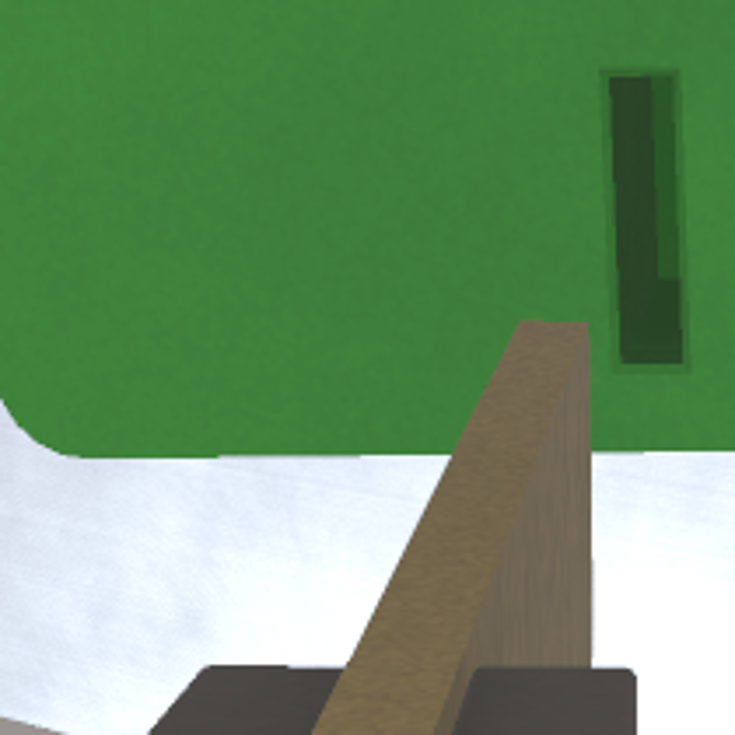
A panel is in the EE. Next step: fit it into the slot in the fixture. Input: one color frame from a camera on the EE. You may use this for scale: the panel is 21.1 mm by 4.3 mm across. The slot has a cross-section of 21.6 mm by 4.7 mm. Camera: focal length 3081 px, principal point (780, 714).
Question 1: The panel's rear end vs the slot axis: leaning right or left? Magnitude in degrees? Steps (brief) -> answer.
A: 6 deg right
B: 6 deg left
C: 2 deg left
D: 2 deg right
Tip at (557, 488)
30 mm back along its center line: (515, 615)
If it were straight, that would be at (493, 630)
The difference has a component of 21.7 px right
At about 18.8 px/mm, that's 21.7 / 18.8 = 1.2 mm
Its rear end leans asin(1.2 / 30) = 2° that way, so its tip points left
So: D
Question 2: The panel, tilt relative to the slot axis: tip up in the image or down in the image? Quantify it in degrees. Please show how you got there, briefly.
Tip at (557, 488)
30 mm back along its center line: (515, 615)
If it were straight, that would be at (493, 630)
The difference has a component of 14.3 px up in the image
At about 18.09 px/mm, that's 14.3 / 18.09 = 0.8 mm
Its rear end leans asin(0.8 / 30) = 2° that way, so its tip points down in the image
So: Down, 2 deg
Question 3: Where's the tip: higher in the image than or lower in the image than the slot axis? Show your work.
Tip at (557, 488), slot at (645, 223)
Gap along the axis ≈ 43.6 mm
Pushed straight in, it lands at (622, 345)
Its miss has a component of 121.8 px down in the image
Scale that way ≈ 13.21 px/mm
Offset = 121.8 / 13.21 = 9.2 mm
So: Lower
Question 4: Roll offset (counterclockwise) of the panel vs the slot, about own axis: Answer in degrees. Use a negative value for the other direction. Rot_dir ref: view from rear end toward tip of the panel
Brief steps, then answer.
Across its tip, its midline runs from (523, 488) to (591, 489)
Matched to the slot, that would run from (523, 489) to (591, 488)
So it's rolled about 1° clockwise
So: -1
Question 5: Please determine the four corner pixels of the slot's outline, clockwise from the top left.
(608, 77), (672, 76), (682, 365), (619, 366)
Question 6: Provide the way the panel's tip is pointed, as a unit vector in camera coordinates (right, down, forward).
[0.01, -0.29, 0.96]
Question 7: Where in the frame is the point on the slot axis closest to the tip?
(585, 343)
